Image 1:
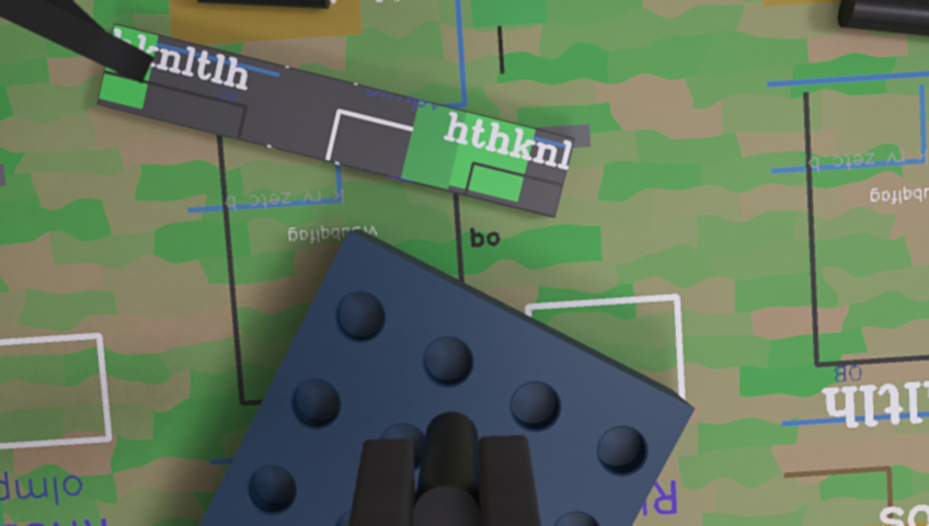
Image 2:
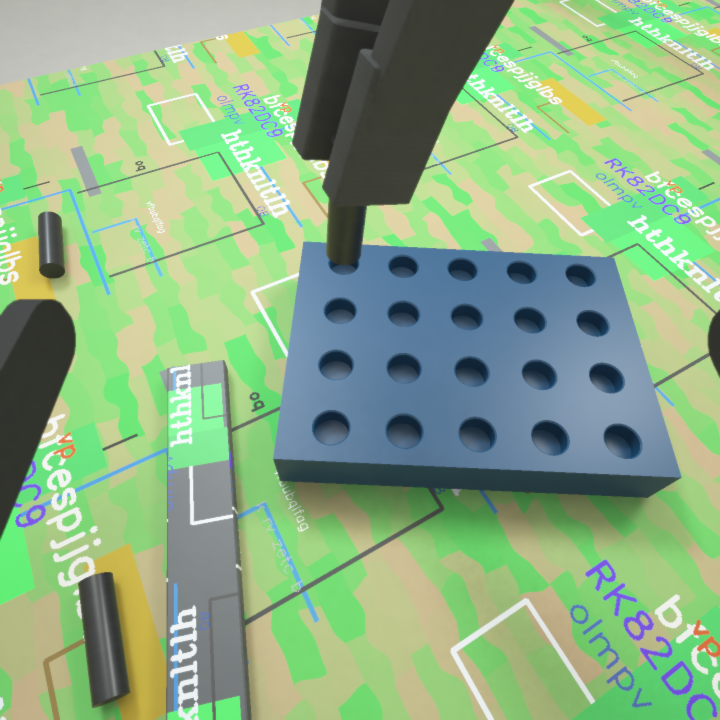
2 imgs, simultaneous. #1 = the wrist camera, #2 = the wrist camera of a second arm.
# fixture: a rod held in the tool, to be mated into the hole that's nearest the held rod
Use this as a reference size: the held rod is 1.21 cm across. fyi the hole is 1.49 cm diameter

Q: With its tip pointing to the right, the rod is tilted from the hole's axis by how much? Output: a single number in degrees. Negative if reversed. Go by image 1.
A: 0

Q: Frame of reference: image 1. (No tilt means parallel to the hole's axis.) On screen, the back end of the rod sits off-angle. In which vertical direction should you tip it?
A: Up

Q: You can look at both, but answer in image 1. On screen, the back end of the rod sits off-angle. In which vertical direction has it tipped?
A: Down

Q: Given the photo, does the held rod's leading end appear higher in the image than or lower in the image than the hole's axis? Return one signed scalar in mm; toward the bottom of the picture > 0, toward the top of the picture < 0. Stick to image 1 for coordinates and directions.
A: 4.7
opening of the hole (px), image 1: (447, 362)
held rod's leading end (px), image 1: (451, 437)
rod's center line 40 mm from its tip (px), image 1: (446, 513)
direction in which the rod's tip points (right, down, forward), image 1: [0.01, -0.13, 0.99]
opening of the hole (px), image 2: (336, 364)
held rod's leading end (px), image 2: (343, 252)
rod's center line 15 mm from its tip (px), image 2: (346, 218)
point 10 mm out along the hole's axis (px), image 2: (335, 352)
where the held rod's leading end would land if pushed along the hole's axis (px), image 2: (343, 357)
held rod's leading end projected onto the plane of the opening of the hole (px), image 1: (454, 376)

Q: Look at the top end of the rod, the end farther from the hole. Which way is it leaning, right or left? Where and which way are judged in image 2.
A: Right

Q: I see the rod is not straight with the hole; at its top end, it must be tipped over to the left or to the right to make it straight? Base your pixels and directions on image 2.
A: It must be tipped to the left.
